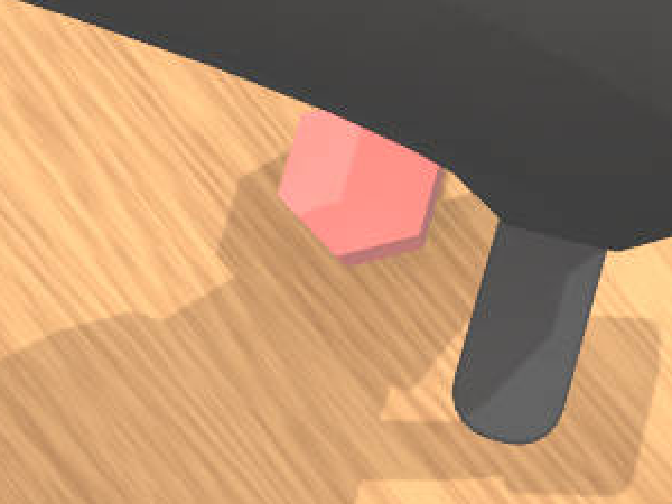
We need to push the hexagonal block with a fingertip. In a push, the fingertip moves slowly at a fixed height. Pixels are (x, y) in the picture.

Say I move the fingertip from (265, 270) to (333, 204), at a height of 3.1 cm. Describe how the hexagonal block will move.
It slides along with almost no turn.
